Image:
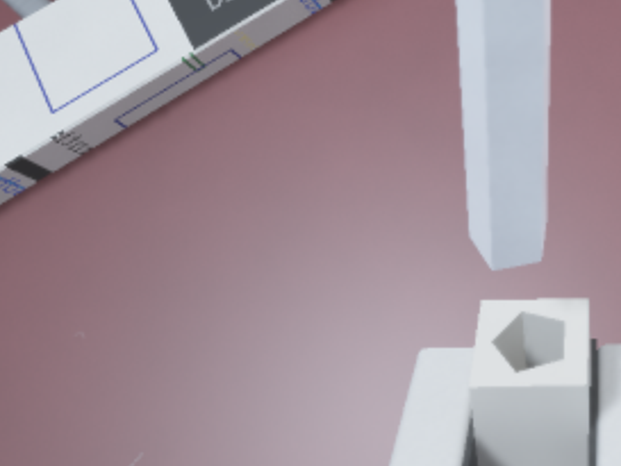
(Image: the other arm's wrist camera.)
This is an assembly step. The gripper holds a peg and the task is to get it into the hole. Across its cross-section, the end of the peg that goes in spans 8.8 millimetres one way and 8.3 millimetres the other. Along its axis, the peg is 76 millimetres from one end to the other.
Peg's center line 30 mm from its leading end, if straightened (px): (491, 8)
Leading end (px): (510, 240)
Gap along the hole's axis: 15.9 mm
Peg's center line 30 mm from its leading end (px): (507, 37)
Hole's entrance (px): (531, 340)
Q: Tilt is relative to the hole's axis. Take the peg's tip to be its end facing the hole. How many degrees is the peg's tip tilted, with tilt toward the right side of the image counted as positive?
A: -2.5°
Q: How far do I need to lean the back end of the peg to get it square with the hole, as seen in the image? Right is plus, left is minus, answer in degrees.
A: -2.5°
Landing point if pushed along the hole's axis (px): (518, 341)
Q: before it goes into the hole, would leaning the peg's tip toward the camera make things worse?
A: no
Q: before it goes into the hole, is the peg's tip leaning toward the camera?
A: no
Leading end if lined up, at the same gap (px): (524, 240)
